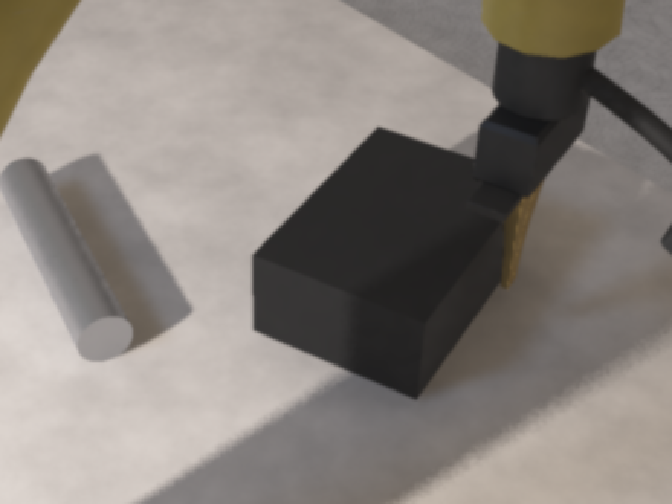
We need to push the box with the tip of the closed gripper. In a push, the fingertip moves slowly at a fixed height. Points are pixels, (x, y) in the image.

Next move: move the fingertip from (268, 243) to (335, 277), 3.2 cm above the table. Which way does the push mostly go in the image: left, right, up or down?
right

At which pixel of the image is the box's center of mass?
(395, 253)

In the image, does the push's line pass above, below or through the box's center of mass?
Below it

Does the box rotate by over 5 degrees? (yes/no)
yes
